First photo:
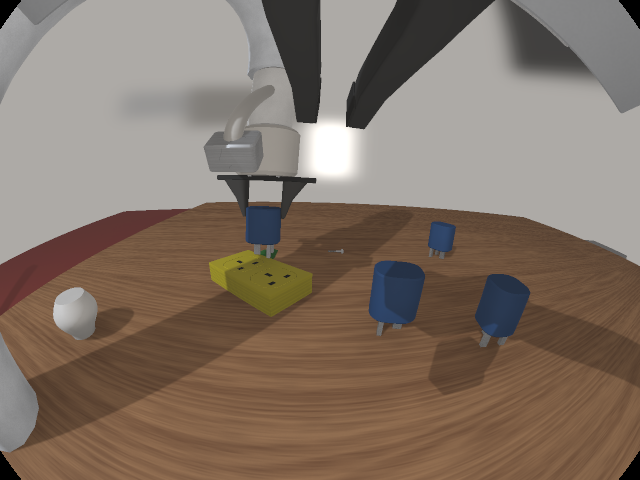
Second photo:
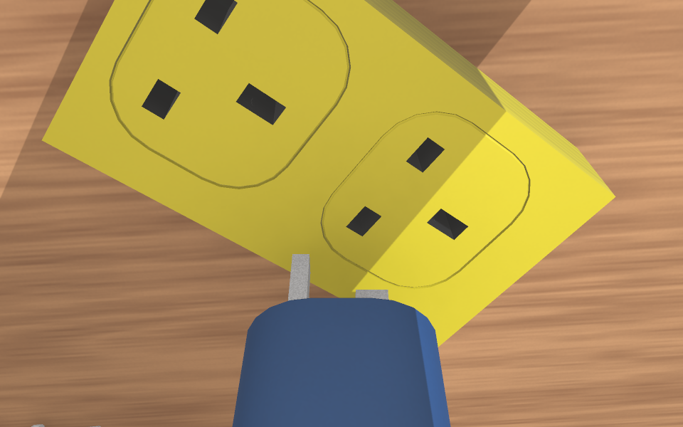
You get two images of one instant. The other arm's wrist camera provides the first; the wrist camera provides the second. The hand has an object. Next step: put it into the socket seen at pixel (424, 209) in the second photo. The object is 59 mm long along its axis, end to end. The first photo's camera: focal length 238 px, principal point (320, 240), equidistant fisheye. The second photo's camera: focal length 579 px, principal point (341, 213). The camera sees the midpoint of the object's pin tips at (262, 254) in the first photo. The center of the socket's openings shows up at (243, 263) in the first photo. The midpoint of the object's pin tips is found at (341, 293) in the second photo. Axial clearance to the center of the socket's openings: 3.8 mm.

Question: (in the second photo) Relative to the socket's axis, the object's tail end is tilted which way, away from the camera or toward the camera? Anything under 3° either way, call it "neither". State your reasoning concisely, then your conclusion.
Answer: If it were straight, the object would be seen about 43° from end-on
It's seen about 47° from end-on
Its tail end leans 47 - 43 = 4° away from the camera, so its tip points toward the camera
=> Away

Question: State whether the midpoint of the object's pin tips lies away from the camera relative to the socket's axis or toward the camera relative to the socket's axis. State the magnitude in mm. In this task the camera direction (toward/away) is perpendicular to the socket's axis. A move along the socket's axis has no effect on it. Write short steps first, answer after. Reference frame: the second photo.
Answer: The second photo: tip at (341, 293), socket at (424, 209)
The first photo: tip at (262, 254), socket at (243, 263)
Let g be the gap along the axis, d the offset away from the second photo's camera, and s the offset to the right in the second photo
s ≈ -23.0 mm
In the second photo it looks 14.8 mm out along the axis: 0.58 g + 0.8 d + 0.12 s = 14.8
In the first photo it looks 9.3 mm out along the axis: 0.92 g + 0.38 d + 0.06 s = 9.3
Solving: g = 3.6 mm, d = 19.3 mm
=> Away, 19.3 mm

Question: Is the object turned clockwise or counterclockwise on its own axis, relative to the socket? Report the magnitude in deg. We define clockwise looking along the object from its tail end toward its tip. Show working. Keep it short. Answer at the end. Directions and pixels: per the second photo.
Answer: Across its tip, its midline runs from (295, 293) to (387, 293)
Matched to the socket, that would run from (303, 274) to (377, 312)
So it's rolled about 37° counterclockwise
=> Counterclockwise, 37°

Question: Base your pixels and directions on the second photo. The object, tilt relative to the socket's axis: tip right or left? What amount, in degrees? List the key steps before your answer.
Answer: Tip at (341, 293)
30 mm back along its center line: (341, 399)
If it were straight, that would be at (347, 392)
The difference has a component of 7.4 px left
At about 4.76 px/mm, that's 7.4 / 4.76 = 1.6 mm
Its tail end leans asin(1.6 / 30) = 3° that way, so its tip points right
=> Right, 3°
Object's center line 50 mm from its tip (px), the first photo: (263, 214)
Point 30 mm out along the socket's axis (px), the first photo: (241, 239)
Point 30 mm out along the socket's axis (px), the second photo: (448, 297)
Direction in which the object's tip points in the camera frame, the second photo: [0.00, -0.63, 0.78]
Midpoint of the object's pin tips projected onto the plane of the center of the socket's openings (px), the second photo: (340, 283)
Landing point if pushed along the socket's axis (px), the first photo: (263, 257)

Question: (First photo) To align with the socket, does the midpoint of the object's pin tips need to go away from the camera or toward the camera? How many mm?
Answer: Toward, 16.3 mm

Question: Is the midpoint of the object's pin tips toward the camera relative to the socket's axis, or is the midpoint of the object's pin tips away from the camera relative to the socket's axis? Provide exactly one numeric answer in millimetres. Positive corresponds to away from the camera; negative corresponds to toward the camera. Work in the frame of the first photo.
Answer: +16.3

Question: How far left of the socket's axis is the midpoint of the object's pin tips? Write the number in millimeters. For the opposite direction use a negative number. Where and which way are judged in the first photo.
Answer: -25.0

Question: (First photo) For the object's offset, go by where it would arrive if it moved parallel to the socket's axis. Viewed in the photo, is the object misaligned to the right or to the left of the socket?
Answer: Right
